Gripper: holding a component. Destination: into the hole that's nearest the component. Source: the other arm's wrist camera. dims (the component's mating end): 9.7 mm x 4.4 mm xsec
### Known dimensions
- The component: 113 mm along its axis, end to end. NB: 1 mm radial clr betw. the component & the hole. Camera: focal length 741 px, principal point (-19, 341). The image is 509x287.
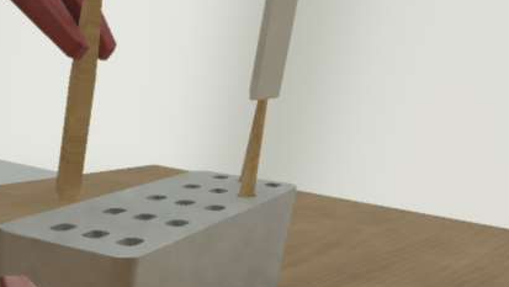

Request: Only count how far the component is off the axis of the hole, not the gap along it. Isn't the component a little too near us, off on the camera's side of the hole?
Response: Yes

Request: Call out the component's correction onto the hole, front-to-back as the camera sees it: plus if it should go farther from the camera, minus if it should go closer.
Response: +4 mm

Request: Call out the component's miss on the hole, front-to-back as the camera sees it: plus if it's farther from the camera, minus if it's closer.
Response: -4 mm

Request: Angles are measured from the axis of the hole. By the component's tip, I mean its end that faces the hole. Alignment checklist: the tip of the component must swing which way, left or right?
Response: right
